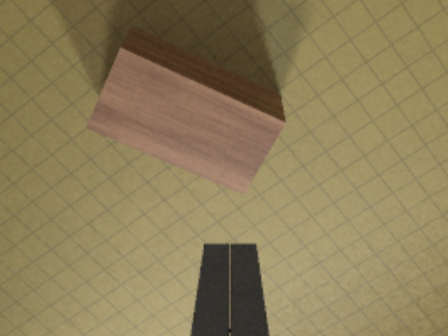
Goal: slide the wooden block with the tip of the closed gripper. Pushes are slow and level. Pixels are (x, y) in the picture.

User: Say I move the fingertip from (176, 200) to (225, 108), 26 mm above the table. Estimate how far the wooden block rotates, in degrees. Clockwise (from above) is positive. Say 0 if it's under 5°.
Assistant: -49
